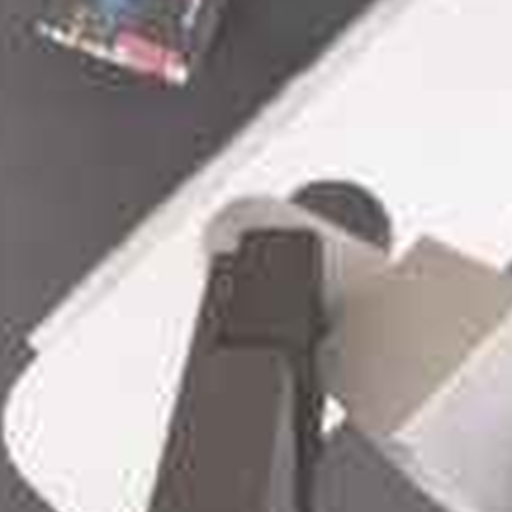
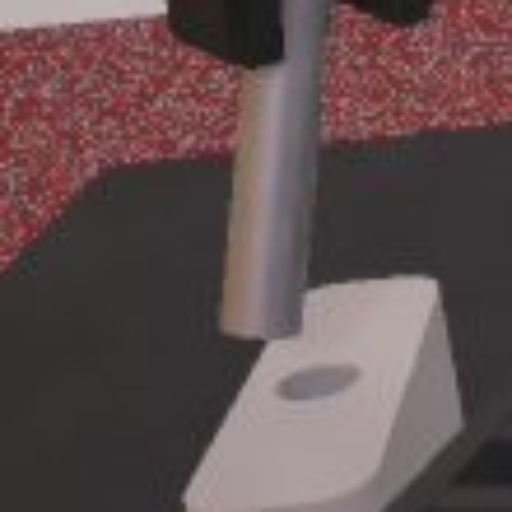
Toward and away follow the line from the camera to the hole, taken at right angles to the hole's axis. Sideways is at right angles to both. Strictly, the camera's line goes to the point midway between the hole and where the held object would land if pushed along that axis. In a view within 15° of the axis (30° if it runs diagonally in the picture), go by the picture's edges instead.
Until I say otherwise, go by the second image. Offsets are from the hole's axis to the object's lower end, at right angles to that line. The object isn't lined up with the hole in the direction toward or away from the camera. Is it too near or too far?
Too near

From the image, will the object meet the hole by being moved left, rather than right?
No

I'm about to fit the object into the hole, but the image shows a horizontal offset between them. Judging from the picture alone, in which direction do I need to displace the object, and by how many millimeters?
Right, 6.9 mm.

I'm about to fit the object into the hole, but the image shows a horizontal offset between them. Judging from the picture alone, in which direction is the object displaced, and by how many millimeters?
Left, 6.9 mm.

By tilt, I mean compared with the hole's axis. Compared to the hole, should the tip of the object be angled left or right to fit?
Right.

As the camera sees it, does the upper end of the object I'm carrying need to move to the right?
No

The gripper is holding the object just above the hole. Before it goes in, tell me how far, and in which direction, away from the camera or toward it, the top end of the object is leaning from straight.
9.1 degrees, away from the camera

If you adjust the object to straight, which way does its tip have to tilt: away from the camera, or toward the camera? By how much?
Away from the camera, 9.1 degrees
